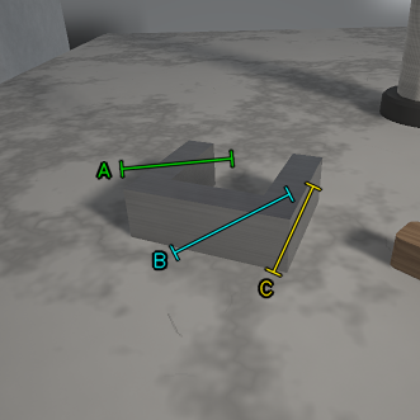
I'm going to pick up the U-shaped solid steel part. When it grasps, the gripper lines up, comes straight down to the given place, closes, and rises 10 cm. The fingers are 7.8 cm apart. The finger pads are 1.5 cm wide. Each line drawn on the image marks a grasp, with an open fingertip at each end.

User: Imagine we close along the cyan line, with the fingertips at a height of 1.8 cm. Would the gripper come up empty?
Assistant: Yes.
